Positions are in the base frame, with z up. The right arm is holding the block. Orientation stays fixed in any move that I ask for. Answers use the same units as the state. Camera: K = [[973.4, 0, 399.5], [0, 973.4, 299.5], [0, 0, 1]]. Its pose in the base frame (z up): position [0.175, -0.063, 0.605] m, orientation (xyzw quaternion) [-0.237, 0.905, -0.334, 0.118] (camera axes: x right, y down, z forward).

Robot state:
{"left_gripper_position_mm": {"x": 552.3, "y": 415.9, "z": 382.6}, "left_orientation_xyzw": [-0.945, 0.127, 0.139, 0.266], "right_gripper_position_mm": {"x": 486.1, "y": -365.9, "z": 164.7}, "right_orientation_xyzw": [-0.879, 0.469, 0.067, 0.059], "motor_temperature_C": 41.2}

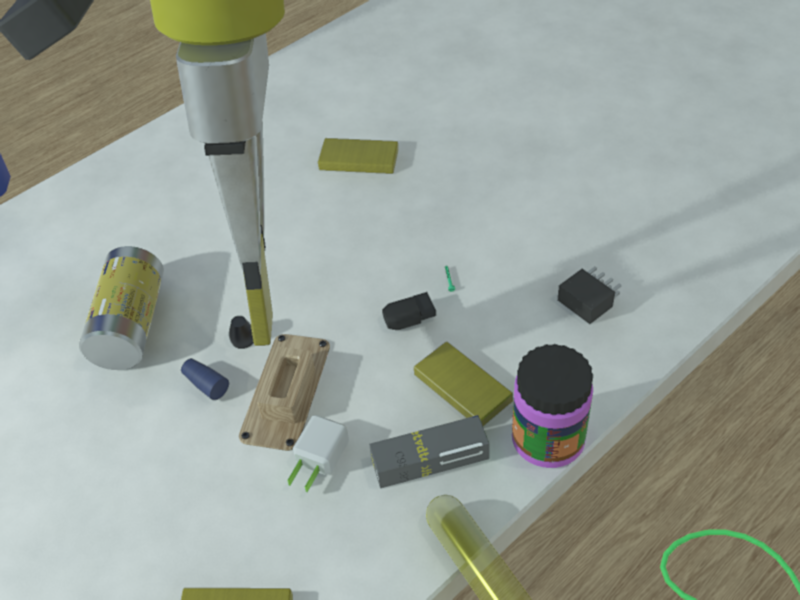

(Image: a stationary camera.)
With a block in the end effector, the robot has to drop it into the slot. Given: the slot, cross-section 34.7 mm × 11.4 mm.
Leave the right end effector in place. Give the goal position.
{"x": 486.1, "y": -365.9, "z": 164.7}

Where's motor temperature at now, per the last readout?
41.2 C
